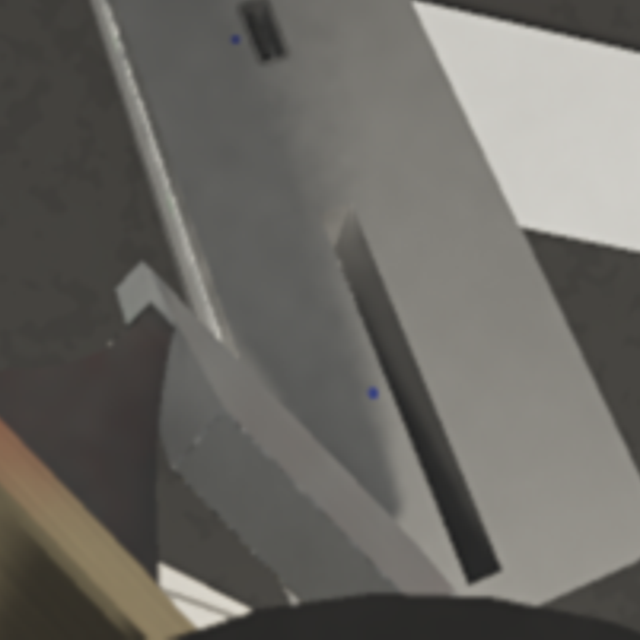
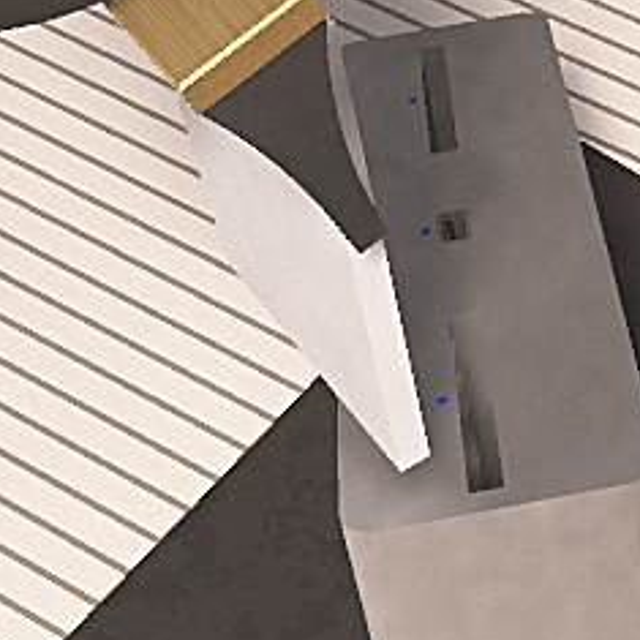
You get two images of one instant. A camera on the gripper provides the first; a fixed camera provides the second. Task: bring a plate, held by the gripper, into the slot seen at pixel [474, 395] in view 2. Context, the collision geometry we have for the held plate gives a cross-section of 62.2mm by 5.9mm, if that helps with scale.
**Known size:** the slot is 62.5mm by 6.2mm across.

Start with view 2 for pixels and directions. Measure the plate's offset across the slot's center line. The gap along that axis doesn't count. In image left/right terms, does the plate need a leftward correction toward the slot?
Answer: No
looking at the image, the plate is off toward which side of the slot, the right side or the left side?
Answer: the left side
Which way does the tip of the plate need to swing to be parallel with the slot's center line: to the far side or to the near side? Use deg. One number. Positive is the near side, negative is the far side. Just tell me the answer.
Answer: 19
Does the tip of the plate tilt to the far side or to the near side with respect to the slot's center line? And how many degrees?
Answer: 19° to the far side
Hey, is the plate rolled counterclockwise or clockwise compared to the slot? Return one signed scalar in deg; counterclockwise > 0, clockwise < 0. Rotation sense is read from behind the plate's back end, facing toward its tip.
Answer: 26
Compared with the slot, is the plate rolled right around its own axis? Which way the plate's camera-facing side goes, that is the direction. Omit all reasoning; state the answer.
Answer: Yes
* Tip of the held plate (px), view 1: x=266, y=415
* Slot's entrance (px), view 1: x=405, y=380
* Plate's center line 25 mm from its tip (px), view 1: x=296, y=460
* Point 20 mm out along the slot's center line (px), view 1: x=421, y=366
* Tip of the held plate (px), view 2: x=324, y=355
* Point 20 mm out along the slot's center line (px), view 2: x=455, y=302
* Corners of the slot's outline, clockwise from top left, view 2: x=448, y=315, x=480, y=309, x=504, y=487, x=468, y=493
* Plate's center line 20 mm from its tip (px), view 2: x=305, y=282
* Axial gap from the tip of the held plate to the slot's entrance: 12.7 mm
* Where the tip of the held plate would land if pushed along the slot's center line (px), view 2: x=339, y=414
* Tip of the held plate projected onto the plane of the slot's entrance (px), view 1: x=264, y=422
